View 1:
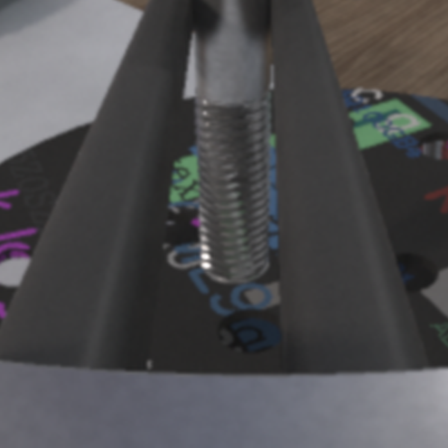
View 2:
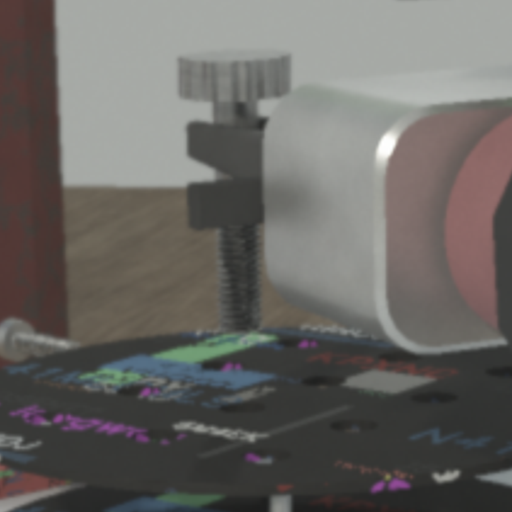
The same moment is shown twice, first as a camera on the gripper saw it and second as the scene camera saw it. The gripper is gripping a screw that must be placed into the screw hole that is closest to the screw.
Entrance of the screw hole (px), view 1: (250, 330)
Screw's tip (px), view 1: (235, 264)
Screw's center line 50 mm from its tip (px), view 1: (232, 7)
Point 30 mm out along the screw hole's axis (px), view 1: (250, 210)
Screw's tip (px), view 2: (240, 330)
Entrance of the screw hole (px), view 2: (242, 407)
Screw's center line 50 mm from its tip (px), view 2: (236, 140)
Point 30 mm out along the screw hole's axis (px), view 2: (240, 296)
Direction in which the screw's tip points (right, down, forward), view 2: [0.04, 0.96, 0.26]
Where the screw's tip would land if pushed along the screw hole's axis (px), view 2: (242, 412)
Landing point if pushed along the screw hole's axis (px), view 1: (236, 349)
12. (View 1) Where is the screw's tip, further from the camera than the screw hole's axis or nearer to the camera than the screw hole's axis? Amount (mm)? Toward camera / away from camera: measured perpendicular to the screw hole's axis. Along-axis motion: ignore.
Nearer, 5.5 mm
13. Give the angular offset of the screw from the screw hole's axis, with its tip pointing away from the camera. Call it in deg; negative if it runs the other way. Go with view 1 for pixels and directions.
0
